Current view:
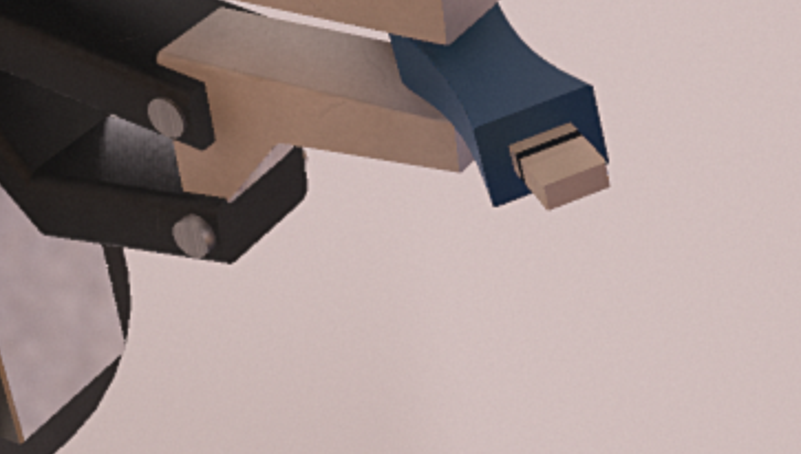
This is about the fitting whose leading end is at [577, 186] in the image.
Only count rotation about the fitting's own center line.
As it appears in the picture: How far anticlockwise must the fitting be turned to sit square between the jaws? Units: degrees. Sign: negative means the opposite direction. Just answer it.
-7
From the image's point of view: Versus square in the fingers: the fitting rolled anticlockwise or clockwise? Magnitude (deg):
anticlockwise, 7°
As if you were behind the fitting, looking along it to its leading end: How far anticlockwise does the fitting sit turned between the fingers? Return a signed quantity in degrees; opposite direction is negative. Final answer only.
-7
